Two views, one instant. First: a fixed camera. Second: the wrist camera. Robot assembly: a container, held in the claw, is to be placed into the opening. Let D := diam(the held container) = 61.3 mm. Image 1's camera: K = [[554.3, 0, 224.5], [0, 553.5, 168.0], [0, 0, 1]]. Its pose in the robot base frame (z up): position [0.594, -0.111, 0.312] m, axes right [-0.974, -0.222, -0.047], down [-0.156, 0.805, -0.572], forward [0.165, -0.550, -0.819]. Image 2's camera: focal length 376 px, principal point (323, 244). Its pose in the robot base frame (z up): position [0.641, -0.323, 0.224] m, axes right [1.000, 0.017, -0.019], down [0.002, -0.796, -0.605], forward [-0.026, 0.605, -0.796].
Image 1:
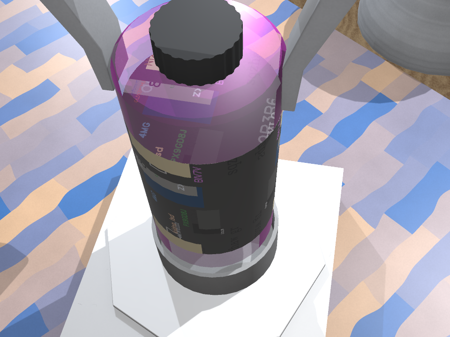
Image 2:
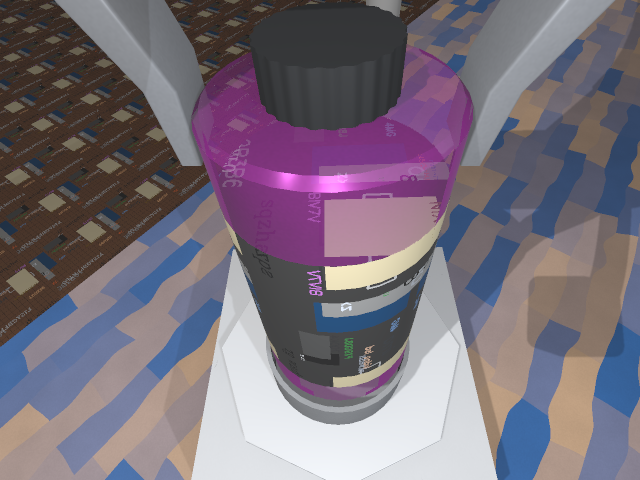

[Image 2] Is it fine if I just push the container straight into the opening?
Yes. It's lined up and straight, so slide it straight in.

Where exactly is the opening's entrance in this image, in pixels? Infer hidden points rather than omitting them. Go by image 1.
(214, 218)

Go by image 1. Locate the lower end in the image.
(213, 213)

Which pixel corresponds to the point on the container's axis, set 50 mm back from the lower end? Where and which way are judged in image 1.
(208, 161)

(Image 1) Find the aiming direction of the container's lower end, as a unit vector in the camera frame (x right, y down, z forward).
[0.03, 0.54, 0.84]

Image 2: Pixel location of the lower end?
(338, 332)

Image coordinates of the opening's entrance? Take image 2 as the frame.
(337, 336)

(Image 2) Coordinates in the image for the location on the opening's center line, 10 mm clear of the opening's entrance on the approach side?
(337, 327)

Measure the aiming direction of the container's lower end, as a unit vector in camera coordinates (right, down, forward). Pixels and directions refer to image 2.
[0.05, 0.63, 0.77]

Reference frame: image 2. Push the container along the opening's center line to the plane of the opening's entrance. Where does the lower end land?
(338, 336)

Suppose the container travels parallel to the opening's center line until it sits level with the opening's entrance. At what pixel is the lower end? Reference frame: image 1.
(214, 217)

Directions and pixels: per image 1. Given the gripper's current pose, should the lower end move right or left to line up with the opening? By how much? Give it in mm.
0 mm
